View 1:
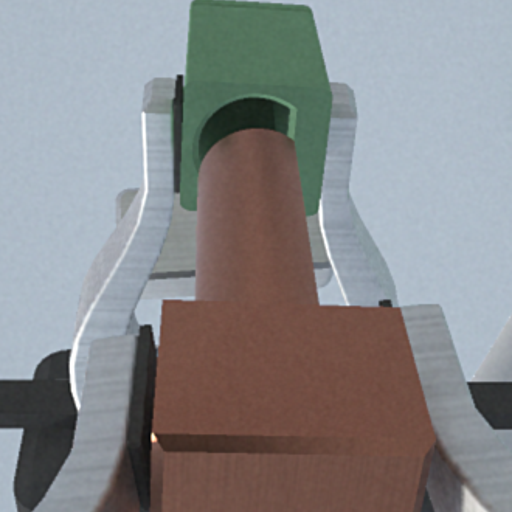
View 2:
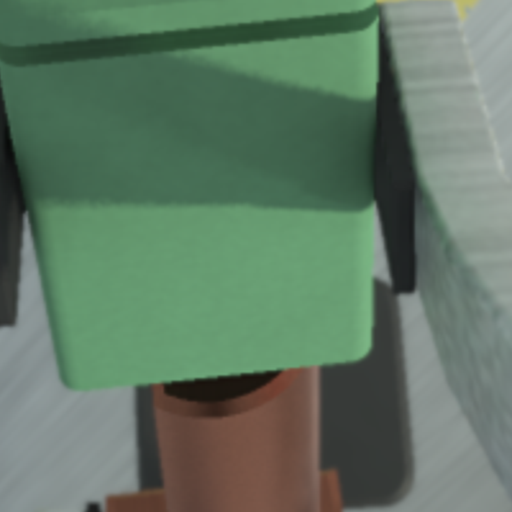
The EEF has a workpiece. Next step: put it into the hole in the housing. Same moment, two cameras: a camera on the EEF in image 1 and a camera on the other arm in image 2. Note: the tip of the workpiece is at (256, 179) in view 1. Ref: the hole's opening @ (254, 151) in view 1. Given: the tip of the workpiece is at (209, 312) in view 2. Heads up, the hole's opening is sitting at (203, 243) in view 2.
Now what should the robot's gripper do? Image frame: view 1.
It's lined up and straight, so slide it straight in.
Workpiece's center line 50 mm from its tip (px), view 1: (275, 420)
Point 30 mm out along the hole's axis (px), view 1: (262, 262)
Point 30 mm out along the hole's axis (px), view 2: (222, 459)
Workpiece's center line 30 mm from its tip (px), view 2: (225, 511)
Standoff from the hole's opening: 8.7 mm
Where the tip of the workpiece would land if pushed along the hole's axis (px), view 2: (203, 243)
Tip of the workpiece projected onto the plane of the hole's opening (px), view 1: (254, 151)

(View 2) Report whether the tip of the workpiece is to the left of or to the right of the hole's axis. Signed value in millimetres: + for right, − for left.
0.0
